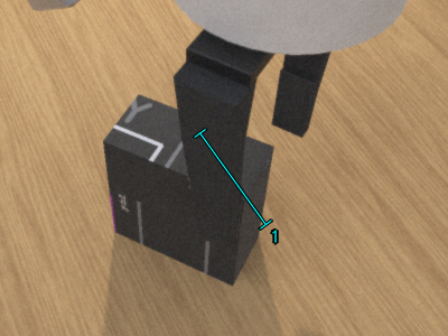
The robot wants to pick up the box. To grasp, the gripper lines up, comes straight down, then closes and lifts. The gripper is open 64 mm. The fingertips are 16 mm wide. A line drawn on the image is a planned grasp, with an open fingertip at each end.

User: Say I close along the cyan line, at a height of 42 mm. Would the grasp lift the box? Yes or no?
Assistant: No
